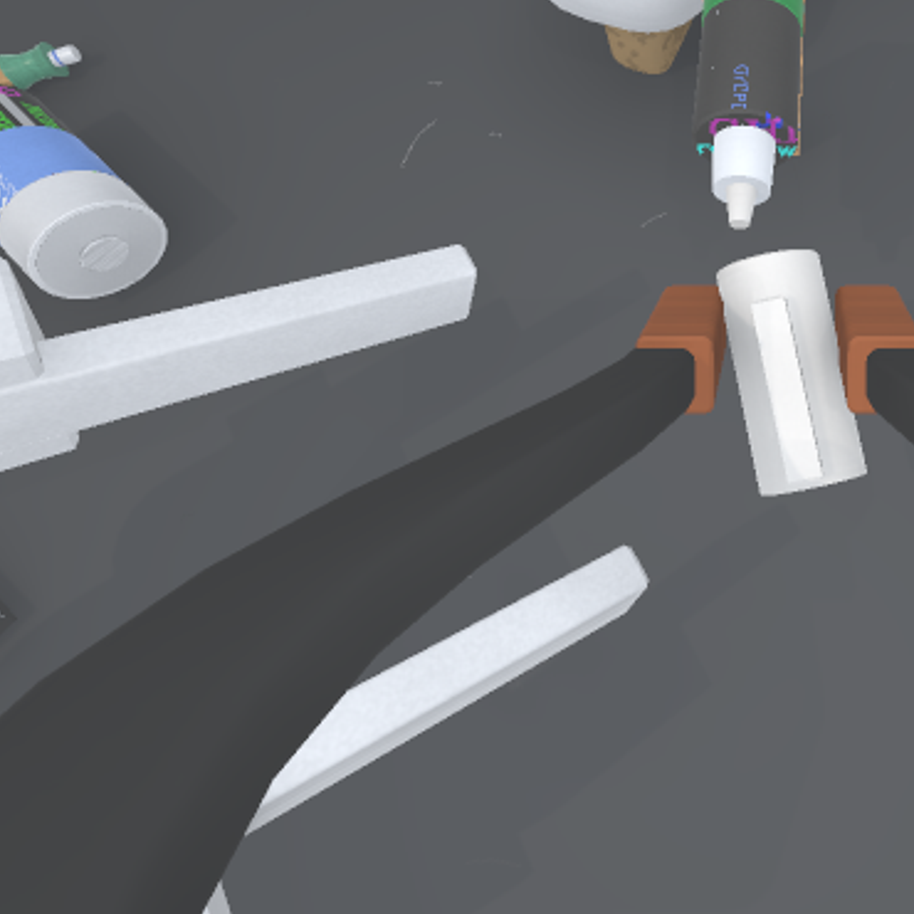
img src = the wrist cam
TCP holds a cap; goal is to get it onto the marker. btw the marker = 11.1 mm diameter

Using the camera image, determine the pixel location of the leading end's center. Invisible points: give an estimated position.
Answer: [767, 264]
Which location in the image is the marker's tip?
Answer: [739, 224]
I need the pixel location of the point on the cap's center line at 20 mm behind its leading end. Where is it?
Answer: [794, 393]
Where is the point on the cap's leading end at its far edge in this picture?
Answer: [762, 274]
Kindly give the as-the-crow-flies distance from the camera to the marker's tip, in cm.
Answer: 13.9 cm
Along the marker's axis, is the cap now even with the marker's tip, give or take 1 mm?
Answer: No
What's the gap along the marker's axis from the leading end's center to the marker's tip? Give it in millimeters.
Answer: 12 mm
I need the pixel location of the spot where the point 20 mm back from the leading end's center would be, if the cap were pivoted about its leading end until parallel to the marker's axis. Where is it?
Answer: [761, 389]
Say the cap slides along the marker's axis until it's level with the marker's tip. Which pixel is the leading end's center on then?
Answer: [770, 195]
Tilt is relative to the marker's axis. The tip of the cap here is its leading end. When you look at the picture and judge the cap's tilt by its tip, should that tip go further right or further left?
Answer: The tip should go further right.
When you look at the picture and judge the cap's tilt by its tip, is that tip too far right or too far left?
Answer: The tip is too far left.
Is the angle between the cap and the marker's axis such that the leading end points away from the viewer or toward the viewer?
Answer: Toward
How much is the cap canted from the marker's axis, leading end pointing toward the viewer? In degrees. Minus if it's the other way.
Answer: 14
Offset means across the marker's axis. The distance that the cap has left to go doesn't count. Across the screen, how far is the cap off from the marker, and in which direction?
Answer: 5 mm to the right
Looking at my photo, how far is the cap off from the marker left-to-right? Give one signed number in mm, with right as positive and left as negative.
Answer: +5 mm
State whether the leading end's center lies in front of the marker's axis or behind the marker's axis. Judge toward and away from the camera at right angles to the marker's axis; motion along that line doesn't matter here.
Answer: In front
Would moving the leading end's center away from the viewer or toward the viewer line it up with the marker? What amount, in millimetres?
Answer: 10 mm away
